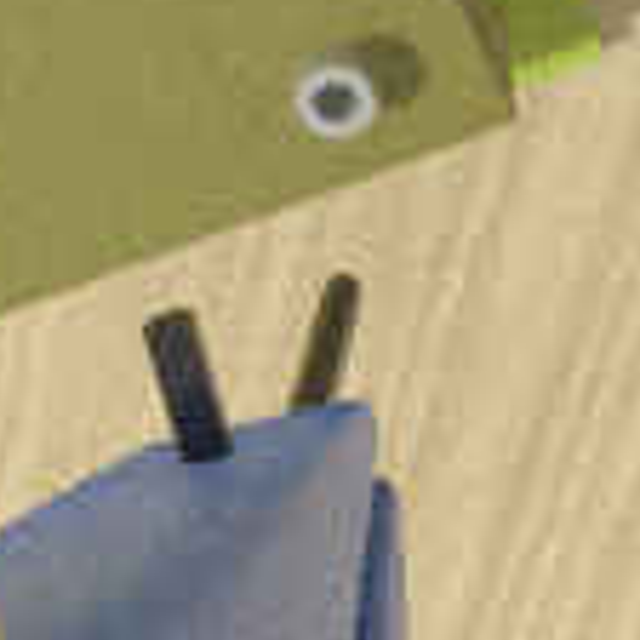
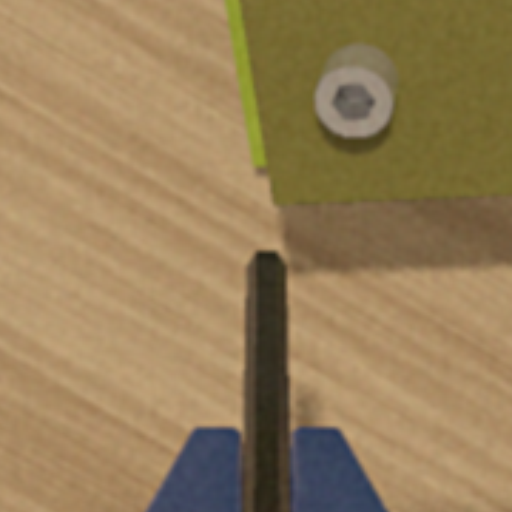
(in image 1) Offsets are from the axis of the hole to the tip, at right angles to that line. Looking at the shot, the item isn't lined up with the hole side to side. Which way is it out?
Right

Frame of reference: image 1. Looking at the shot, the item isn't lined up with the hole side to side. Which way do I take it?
Left

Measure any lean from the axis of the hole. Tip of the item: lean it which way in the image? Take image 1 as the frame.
Left

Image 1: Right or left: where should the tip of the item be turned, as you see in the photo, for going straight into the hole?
left

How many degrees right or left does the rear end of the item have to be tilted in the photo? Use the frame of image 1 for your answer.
5° right.

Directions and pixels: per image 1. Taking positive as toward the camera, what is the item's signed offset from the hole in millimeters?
-2.6 mm

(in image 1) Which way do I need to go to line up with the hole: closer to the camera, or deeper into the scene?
Closer to the camera.

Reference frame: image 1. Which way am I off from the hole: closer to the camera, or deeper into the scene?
Deeper into the scene.

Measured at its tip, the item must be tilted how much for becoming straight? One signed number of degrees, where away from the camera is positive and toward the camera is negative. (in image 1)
-9°

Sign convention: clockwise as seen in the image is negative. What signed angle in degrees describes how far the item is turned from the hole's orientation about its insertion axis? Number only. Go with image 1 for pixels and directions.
-8

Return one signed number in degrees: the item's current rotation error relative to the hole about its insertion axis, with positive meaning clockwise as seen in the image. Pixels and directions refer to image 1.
8

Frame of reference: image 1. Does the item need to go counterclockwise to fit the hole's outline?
Yes
